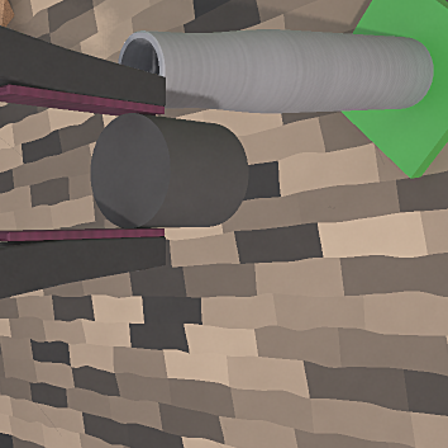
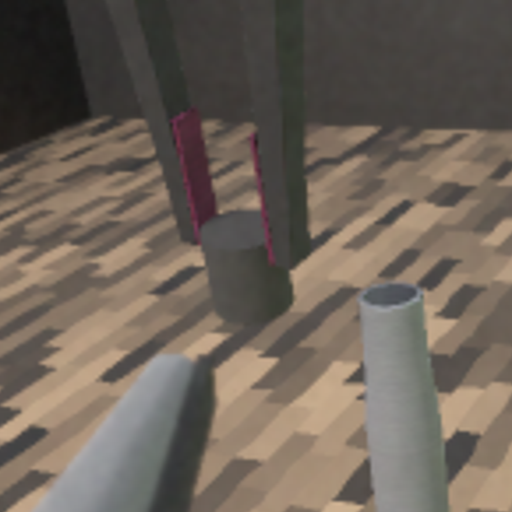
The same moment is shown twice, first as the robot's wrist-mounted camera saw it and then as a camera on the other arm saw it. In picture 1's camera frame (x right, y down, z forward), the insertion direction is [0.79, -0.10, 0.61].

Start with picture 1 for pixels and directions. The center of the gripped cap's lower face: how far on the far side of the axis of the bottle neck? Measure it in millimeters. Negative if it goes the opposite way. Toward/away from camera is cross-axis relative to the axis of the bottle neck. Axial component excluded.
-33.1
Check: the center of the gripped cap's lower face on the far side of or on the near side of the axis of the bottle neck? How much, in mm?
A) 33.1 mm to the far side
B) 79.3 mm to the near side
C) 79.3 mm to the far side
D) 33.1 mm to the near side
D
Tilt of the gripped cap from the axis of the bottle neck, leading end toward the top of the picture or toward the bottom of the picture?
down
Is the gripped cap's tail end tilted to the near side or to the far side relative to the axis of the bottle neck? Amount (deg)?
near side, 7.1 degrees
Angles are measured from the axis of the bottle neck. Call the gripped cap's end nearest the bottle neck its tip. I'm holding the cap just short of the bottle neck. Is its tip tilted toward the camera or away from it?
Away from the camera.
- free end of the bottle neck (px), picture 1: [139, 70]
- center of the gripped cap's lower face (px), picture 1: [207, 175]
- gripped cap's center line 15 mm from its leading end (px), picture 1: [164, 172]
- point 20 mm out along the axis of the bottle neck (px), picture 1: [77, 69]
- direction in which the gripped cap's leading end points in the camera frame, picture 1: [0.71, 0.00, 0.71]
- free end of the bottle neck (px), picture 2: [390, 294]
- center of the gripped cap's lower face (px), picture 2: [254, 303]
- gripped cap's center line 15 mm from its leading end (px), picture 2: [246, 261]
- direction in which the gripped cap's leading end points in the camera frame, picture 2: [0.05, 0.80, 0.60]
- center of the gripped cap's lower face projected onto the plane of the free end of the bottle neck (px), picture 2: [257, 322]
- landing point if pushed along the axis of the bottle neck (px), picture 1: [227, 173]
